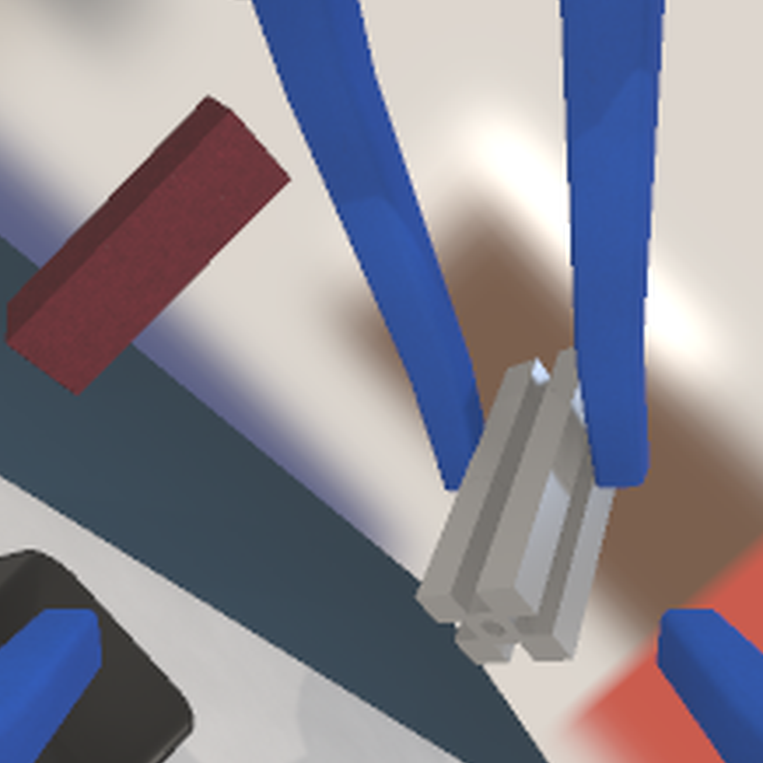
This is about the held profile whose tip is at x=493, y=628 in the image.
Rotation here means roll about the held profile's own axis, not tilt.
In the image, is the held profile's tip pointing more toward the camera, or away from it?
Toward
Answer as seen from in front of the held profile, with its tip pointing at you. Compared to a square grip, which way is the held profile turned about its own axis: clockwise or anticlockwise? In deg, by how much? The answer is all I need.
Anticlockwise, 14°
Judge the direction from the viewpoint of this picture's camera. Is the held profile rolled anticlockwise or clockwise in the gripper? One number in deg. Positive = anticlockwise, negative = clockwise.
14
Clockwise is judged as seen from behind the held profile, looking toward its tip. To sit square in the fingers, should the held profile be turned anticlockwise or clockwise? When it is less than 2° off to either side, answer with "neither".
Anticlockwise
